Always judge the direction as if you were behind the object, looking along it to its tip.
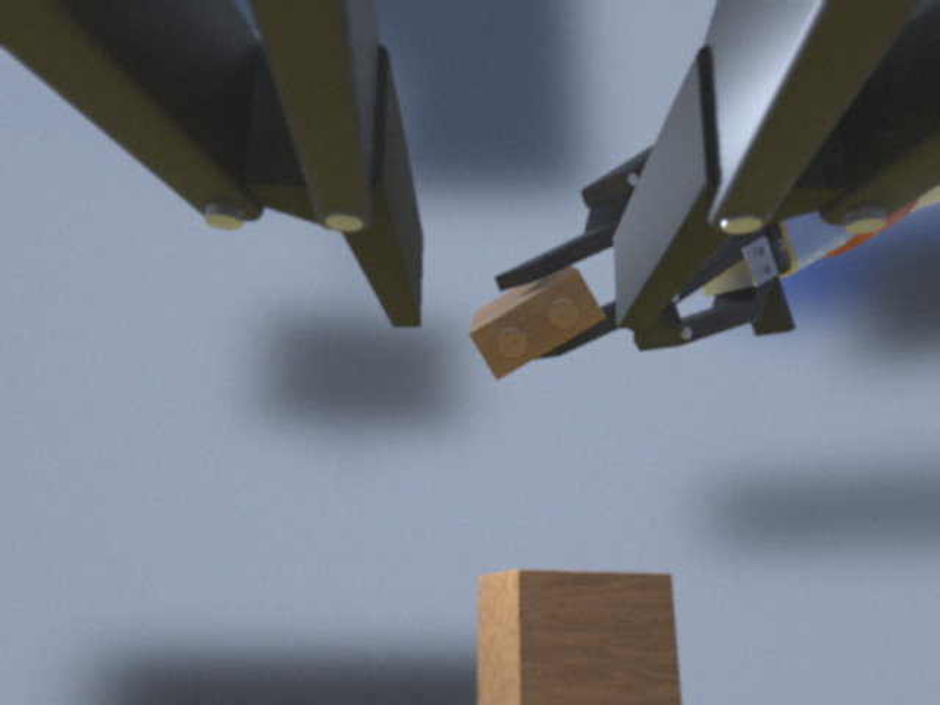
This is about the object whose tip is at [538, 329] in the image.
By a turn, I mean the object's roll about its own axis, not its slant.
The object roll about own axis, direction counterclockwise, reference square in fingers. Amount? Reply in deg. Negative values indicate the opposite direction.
-10

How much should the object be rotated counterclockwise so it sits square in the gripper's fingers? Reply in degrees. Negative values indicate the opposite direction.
10
